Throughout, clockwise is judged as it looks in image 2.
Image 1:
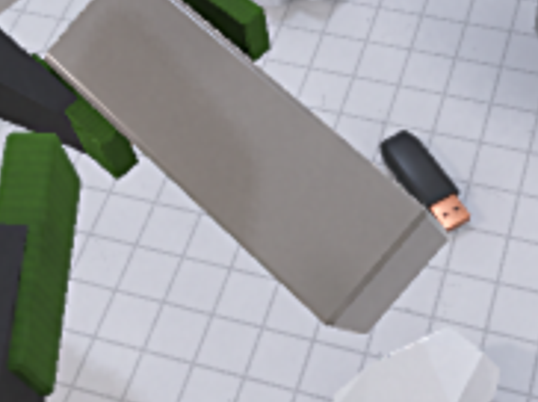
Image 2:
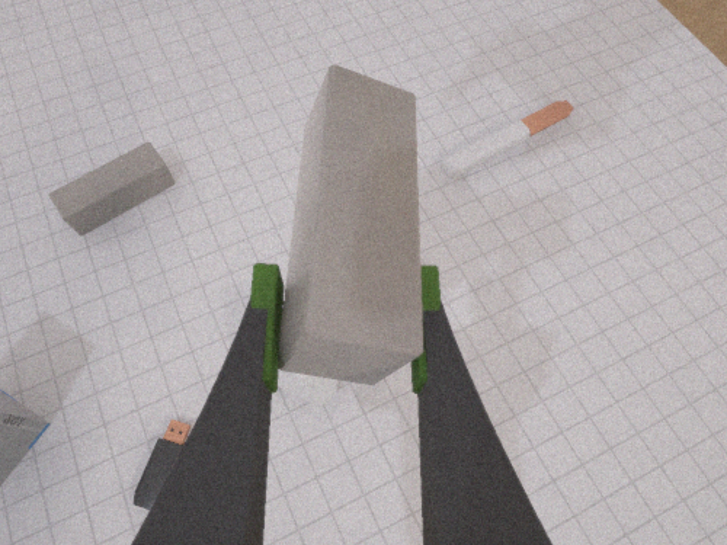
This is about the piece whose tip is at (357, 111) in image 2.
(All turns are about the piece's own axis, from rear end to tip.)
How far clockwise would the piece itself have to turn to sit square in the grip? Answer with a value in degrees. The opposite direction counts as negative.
-21

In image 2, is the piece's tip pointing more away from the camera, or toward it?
away
